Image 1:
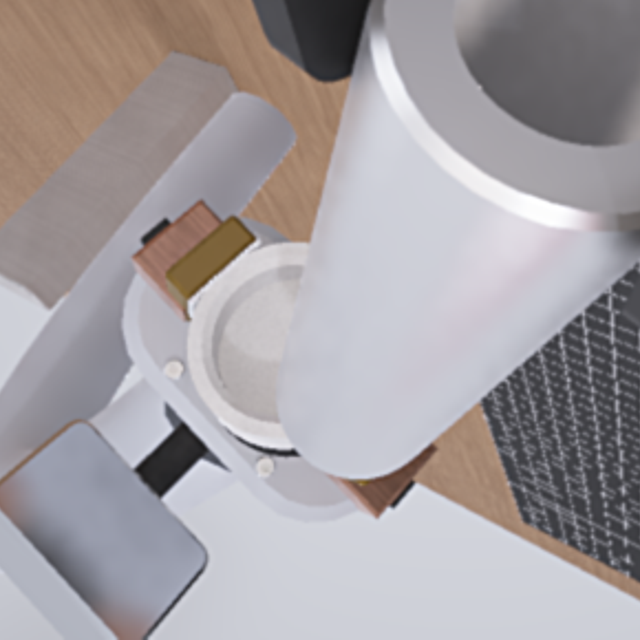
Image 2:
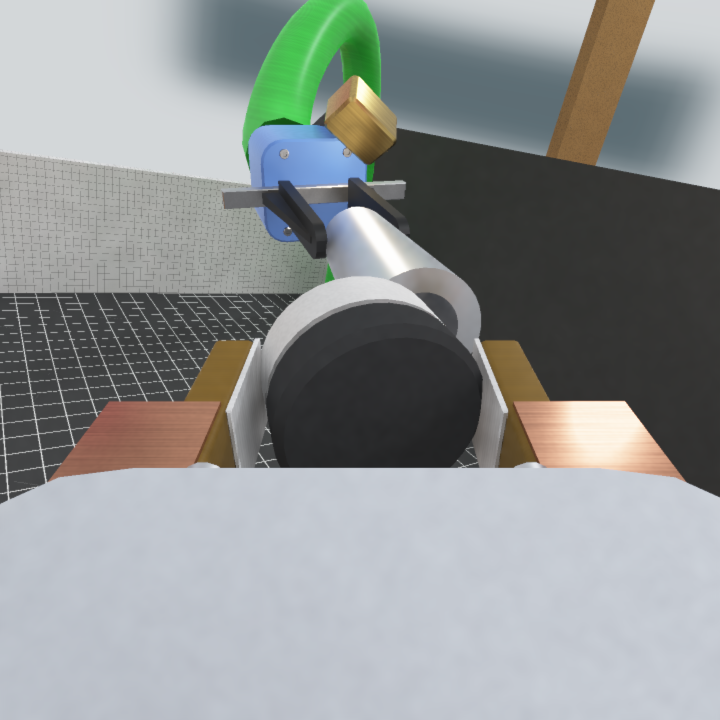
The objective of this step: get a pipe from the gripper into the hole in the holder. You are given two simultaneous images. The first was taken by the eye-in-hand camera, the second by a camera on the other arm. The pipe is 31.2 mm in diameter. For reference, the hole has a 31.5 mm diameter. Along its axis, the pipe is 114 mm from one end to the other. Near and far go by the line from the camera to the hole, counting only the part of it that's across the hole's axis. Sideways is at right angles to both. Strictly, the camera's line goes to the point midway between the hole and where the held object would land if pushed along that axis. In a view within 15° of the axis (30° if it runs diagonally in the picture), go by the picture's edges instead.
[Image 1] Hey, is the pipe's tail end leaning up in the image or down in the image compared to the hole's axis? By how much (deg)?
0.4° up
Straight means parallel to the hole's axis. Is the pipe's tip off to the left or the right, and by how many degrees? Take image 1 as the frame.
The left, 9.2°
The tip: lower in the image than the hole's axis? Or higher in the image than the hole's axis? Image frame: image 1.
lower
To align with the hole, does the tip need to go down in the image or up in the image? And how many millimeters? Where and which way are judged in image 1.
13.5 mm up
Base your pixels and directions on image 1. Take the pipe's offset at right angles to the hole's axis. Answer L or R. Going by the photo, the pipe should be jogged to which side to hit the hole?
L
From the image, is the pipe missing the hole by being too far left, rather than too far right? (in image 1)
No
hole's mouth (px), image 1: [288, 334]
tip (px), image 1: [360, 389]
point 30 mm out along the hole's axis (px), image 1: [273, 285]
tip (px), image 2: [421, 329]
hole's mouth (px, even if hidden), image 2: [353, 364]
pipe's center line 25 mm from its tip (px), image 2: [399, 300]
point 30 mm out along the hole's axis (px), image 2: [325, 309]
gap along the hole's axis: 12.4 mm
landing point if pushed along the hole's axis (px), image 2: [440, 352]
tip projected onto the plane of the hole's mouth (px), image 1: [361, 403]
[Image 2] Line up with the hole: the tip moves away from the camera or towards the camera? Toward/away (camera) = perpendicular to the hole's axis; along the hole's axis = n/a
towards
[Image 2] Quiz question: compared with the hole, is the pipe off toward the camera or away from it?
Away from it
